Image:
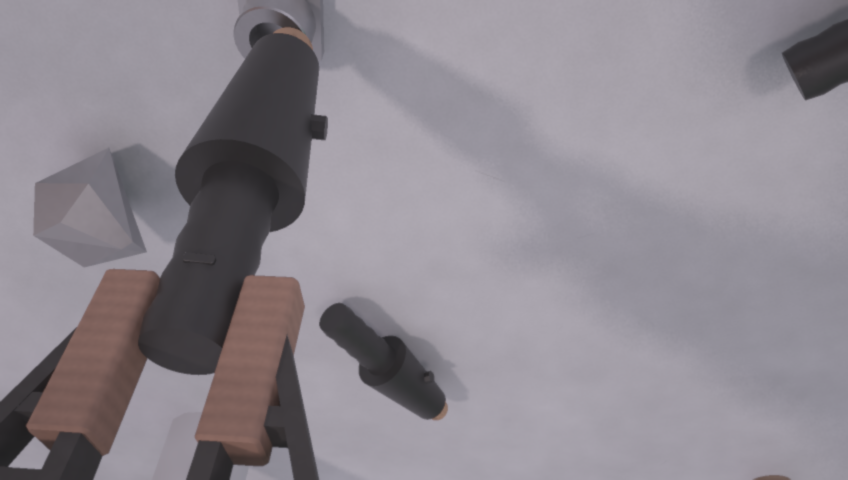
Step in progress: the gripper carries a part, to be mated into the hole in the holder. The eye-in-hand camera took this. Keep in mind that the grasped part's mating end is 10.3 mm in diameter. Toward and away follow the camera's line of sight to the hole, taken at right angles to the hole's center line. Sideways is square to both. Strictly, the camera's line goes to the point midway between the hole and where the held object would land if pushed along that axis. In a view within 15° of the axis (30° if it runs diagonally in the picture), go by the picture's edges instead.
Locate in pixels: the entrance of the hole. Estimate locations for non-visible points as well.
(270, 42)

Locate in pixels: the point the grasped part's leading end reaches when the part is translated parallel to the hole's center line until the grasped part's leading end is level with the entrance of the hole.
(294, 38)

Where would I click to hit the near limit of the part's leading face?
(298, 29)

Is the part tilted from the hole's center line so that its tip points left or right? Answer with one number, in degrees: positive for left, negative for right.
0

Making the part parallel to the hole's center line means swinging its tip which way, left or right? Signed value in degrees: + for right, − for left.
0

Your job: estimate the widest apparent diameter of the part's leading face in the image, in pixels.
44

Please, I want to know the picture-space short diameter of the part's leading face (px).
35

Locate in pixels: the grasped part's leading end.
(291, 46)

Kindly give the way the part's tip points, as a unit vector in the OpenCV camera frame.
[0.06, -0.75, 0.66]

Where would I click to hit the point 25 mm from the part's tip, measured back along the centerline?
(268, 111)

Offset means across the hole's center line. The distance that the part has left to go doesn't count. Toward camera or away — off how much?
3.7 mm toward the camera.

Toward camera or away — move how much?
3.7 mm away from the camera.

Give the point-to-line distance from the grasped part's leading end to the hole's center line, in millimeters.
5.9
